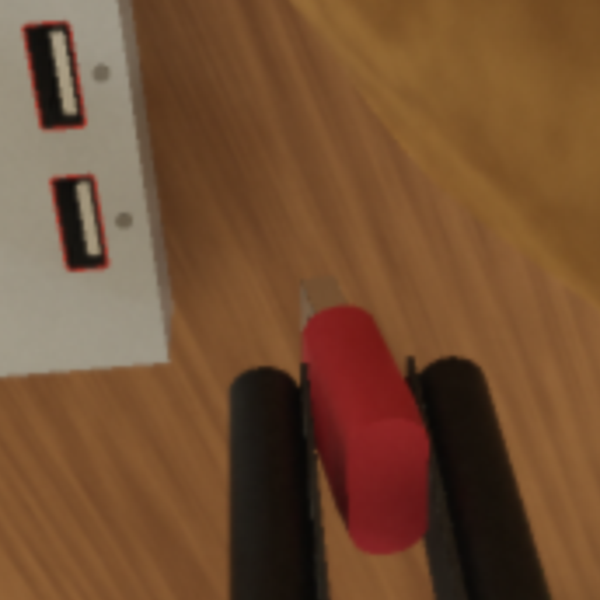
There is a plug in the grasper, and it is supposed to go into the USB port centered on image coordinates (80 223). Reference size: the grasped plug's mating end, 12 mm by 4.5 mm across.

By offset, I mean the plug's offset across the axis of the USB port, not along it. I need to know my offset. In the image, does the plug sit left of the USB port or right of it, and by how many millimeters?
Right of it, 29 mm
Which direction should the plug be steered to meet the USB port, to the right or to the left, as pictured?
It should be steered to the left.
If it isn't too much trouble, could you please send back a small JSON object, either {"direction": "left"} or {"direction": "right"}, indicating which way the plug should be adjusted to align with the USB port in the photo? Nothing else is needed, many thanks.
{"direction": "left"}
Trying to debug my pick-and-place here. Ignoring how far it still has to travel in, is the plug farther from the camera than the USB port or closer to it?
Farther
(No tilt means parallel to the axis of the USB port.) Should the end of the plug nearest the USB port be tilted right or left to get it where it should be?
right
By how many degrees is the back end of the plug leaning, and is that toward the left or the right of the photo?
7°, toward the right.
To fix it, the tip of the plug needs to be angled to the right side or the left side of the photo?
It needs to be angled to the right side.
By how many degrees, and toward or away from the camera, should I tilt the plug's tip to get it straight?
5 degrees, toward the camera.
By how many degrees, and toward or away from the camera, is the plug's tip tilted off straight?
5 degrees, away from the camera.
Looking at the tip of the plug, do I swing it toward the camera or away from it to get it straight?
Toward
